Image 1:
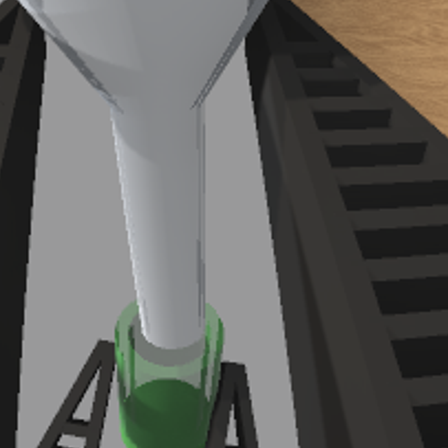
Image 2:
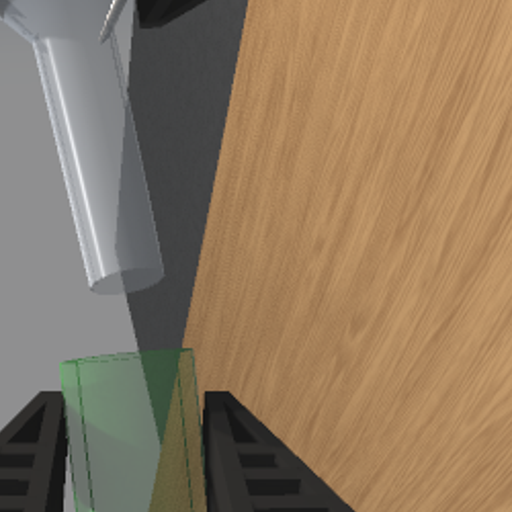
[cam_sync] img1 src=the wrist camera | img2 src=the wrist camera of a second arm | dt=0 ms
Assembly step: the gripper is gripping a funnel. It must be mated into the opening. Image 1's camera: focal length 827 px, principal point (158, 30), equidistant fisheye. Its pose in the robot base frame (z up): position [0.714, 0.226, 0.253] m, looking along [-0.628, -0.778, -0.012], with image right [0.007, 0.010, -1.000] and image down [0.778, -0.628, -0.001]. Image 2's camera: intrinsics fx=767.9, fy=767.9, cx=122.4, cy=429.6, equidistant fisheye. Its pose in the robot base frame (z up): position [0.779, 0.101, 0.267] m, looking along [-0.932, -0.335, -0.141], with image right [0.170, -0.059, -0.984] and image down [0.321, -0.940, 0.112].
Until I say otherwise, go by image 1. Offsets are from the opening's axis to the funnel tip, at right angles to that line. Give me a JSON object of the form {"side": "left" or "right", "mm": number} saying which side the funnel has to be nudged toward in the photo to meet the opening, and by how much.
{"side": "left", "mm": 0.7}
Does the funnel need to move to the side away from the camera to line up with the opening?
Yes
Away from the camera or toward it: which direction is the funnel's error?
Toward the camera.
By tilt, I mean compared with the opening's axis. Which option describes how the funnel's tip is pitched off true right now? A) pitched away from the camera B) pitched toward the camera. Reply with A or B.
B
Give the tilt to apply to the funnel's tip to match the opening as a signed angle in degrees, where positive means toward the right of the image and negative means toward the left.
-4°
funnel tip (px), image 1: (173, 326)
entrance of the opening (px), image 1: (169, 332)
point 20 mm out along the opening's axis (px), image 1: (171, 268)
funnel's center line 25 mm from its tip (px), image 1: (165, 216)
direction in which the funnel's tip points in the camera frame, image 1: [0.06, 0.91, 0.40]
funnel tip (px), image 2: (127, 281)
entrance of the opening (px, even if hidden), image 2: (126, 356)
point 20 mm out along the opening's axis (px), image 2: (112, 230)
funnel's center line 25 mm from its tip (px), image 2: (96, 137)
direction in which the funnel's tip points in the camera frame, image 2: [0.20, 0.97, -0.12]
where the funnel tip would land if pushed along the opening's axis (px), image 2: (135, 353)
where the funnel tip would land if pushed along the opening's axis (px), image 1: (172, 359)
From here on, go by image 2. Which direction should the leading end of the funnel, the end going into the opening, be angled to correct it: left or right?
left
